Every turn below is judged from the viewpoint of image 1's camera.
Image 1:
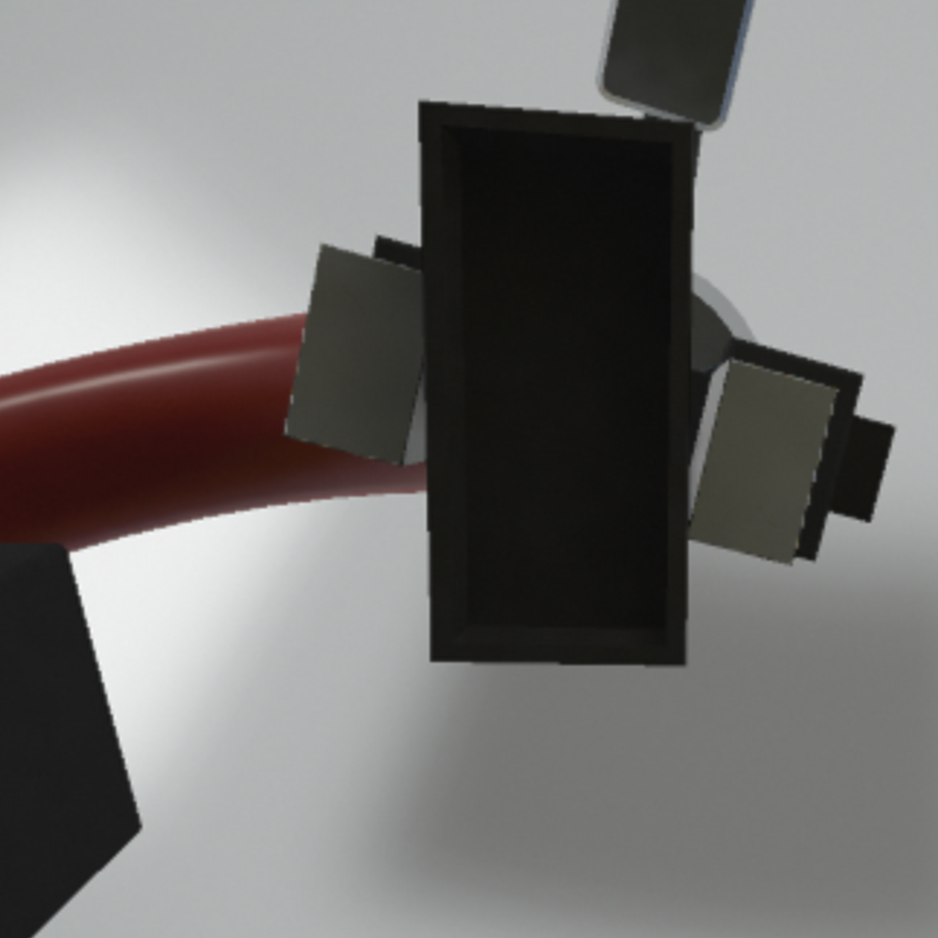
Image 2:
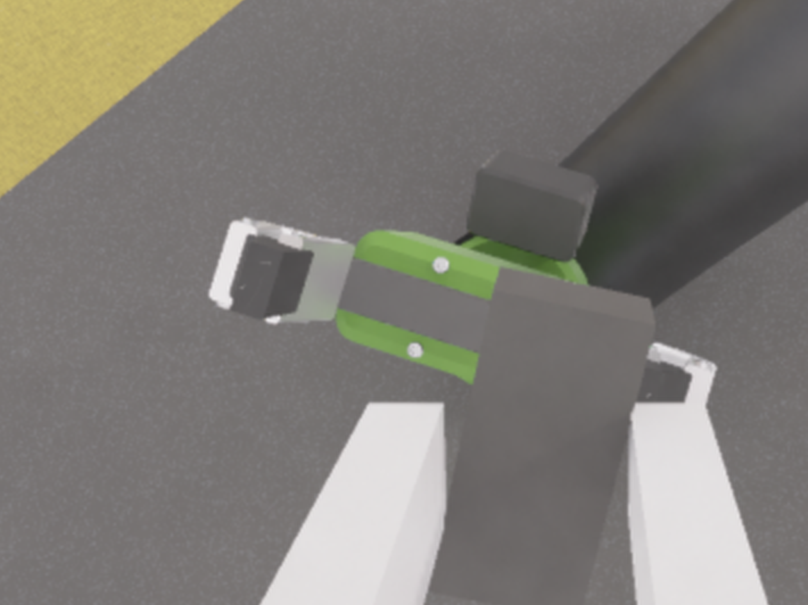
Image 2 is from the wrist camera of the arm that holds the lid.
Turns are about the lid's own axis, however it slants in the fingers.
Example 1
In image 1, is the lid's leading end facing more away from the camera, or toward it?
toward

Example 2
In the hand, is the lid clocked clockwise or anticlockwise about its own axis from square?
anticlockwise
